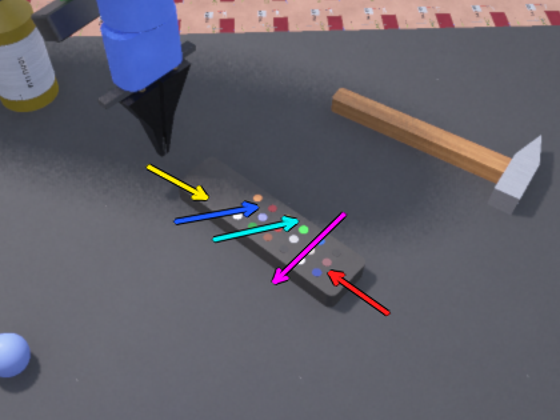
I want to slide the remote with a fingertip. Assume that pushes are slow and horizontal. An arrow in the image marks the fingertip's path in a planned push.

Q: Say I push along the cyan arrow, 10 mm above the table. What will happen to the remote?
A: It slides along with almost no turn.
